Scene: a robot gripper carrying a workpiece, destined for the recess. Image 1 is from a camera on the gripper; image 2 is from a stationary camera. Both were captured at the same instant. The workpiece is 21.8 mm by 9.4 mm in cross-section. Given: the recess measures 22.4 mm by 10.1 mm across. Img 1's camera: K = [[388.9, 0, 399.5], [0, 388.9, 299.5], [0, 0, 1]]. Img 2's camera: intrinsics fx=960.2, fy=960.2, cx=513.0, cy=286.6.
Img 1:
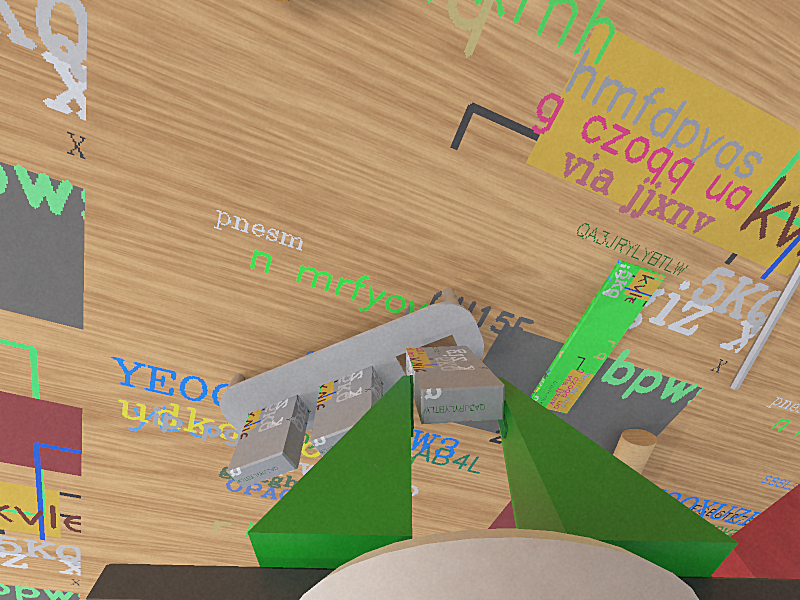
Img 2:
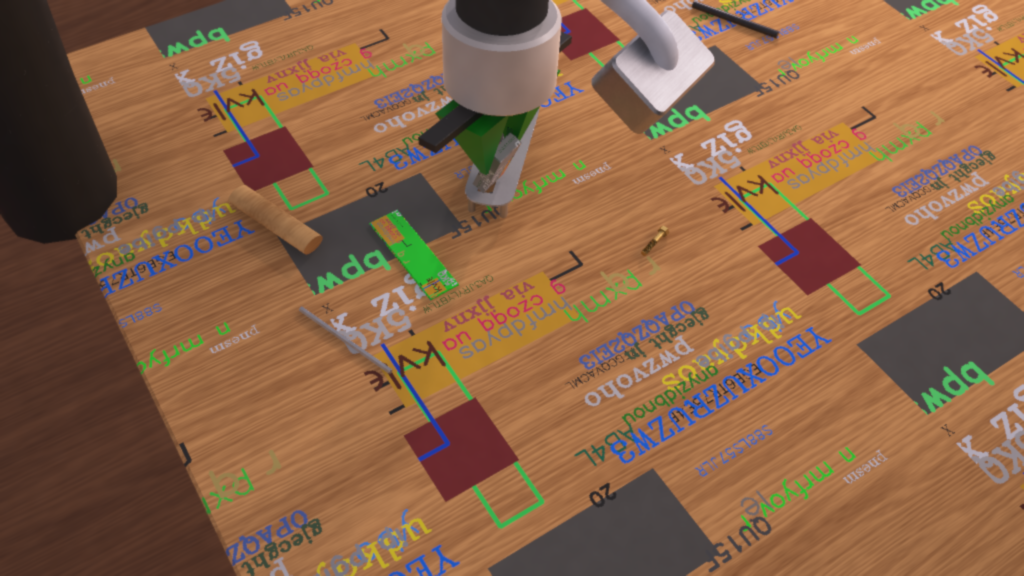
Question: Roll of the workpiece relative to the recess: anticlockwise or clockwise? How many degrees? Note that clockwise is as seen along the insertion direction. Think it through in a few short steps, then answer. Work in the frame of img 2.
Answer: Across its tip, its midline runs from [483, 174] to [492, 183]
Matched to the recess, that would run from [482, 176] to [493, 181]
So it's rolled about 24° clockwise
Final answer: clockwise, 24°
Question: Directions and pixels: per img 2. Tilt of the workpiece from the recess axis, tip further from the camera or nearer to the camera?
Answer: further
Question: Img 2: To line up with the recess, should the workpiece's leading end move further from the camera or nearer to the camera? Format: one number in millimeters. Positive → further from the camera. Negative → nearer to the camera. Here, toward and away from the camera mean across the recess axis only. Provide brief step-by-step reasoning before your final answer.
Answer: Img 2: tip at [488, 178], recess at [488, 179]
Img 1: tip at [436, 359], recess at [428, 355]
Let g be the gap along the axis, d the offset away from img 2's camera, and s the offset to the right in img 2
s ≈ -0.5 mm
In img 2 it looks 0.7 mm out along the axis: 0.69 g + 0.73 d = 0.7
In img 1 it looks 2.4 mm across the axis (right is positive): -0.9 d - 0.44 s = 2.4
Solving: g = 3.6 mm, d = -2.4 mm
Final answer: 2.4
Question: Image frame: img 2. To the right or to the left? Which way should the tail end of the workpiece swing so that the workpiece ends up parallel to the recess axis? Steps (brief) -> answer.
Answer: Tip at [488, 178]
30 mm back along its center line: [500, 156]
If it were straight, that would be at [488, 145]
The difference has a component of 12.7 px to the right
At about 1.61 px/mm, that's 12.7 / 1.61 = 7.9 mm
Its tail end leans asin(7.9 / 30) = 15° that way, so its tip points to the left
Final answer: left
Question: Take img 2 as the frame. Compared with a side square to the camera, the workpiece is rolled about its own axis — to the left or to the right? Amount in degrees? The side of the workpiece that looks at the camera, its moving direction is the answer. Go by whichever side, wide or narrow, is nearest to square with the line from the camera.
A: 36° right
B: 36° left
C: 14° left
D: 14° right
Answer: C
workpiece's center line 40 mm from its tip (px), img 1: [462, 403]
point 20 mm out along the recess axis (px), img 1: [435, 393]
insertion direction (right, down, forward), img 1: [-0.05, -0.48, 0.87]
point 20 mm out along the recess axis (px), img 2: [488, 158]
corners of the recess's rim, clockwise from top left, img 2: [485, 166], [500, 169], [492, 193], [477, 190]
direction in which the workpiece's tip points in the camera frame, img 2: [-0.29, 0.37, 0.88]
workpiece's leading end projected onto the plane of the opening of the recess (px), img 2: [488, 182]
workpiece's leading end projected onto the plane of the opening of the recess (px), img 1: [434, 353]
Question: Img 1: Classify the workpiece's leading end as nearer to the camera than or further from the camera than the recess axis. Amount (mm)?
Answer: nearer, 0.6 mm
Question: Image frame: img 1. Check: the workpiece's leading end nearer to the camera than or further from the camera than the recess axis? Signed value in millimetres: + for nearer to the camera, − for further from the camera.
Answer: 0.6
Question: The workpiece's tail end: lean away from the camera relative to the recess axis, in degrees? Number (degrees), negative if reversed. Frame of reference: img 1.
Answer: -20
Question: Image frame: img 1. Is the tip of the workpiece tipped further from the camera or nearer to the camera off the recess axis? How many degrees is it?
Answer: further, 20°
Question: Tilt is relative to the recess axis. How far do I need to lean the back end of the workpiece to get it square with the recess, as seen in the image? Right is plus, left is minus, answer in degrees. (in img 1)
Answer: -6°
